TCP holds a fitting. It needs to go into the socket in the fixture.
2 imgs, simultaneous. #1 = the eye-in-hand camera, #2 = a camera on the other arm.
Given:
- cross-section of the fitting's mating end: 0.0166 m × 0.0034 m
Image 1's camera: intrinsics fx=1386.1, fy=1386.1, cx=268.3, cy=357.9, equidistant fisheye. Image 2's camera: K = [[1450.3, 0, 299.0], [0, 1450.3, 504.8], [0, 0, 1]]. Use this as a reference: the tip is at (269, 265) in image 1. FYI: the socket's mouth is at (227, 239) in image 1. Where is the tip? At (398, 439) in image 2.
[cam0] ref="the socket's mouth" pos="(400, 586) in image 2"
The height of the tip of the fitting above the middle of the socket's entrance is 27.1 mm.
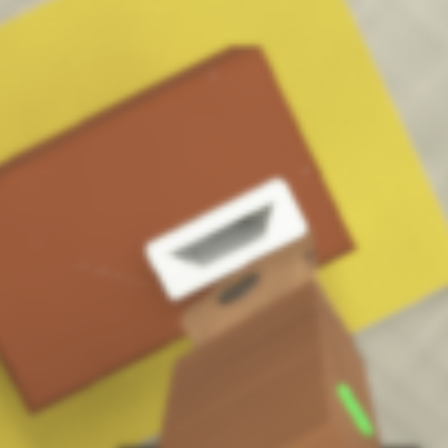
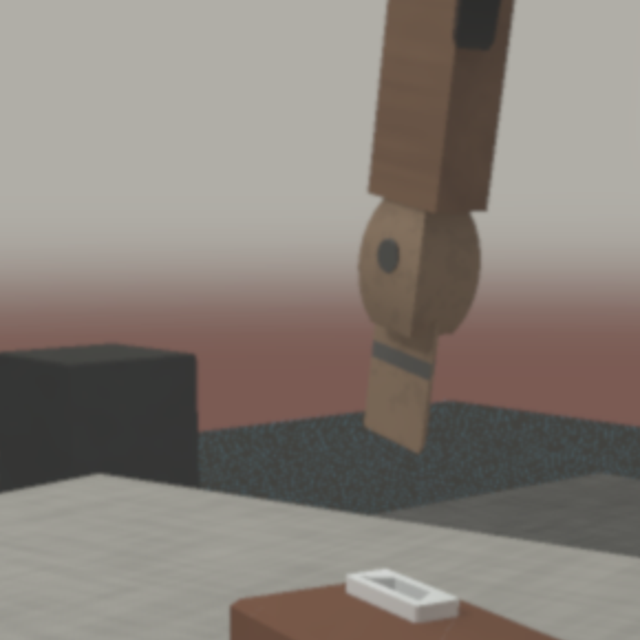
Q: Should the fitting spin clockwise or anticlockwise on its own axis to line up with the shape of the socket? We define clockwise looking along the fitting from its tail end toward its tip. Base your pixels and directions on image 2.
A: Clockwise
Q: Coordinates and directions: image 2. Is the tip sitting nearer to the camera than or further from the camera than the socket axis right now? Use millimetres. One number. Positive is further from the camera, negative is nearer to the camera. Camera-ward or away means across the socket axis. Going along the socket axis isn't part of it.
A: 2.4
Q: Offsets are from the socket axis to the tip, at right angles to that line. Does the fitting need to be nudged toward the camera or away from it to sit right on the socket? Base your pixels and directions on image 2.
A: Toward it
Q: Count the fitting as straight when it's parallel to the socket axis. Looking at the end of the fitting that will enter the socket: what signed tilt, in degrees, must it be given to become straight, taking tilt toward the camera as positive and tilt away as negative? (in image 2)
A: 9°
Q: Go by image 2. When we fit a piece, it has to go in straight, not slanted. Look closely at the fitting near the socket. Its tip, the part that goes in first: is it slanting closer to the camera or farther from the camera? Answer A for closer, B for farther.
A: B
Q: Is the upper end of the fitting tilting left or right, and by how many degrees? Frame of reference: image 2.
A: Right, 6 degrees
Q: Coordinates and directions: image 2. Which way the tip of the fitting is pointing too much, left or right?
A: It points too much to the left.
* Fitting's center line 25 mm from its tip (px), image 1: (269, 315)
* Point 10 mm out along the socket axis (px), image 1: (236, 249)
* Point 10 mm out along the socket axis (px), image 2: (401, 533)
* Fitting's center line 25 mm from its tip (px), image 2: (414, 304)
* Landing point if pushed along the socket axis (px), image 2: (397, 583)
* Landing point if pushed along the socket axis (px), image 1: (242, 237)
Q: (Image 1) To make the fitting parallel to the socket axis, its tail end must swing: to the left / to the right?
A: Right
